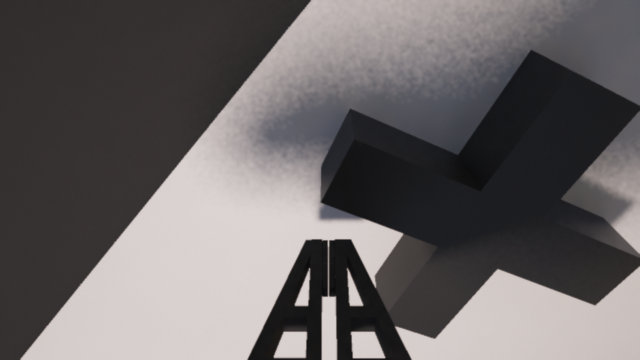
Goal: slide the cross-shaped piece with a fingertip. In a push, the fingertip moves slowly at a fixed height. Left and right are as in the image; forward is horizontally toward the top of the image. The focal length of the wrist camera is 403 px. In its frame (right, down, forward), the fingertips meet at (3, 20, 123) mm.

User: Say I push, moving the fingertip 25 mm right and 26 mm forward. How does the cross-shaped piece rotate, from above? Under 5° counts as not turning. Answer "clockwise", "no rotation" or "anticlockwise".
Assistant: clockwise

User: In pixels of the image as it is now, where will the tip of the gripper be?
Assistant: (423, 170)

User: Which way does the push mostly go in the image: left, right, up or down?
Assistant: right

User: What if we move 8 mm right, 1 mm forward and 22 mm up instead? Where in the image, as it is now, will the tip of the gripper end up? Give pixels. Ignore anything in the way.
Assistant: (359, 295)
